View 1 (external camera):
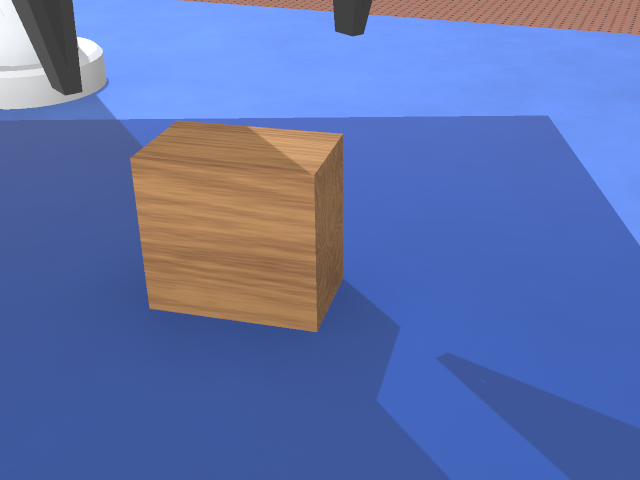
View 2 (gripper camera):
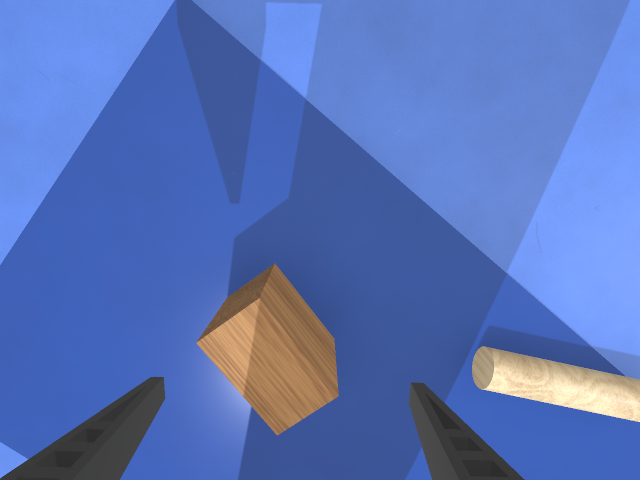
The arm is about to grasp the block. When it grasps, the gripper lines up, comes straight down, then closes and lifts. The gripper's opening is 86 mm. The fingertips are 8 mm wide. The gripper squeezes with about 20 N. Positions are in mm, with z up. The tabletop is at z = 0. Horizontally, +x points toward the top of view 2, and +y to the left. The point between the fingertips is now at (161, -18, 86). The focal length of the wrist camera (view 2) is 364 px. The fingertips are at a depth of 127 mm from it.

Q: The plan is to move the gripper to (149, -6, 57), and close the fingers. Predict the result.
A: The fingers miss it, and close on air.

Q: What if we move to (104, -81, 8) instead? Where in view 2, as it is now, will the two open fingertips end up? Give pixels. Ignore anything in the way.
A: (336, 393) and (480, 396)

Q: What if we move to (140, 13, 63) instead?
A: (119, 398) and (321, 402)

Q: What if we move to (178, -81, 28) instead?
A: (337, 285) and (510, 289)

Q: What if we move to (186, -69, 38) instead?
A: (312, 275) and (497, 280)

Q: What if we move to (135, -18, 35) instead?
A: (211, 371) and (383, 375)

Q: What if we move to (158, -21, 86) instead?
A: (175, 394) and (419, 399)
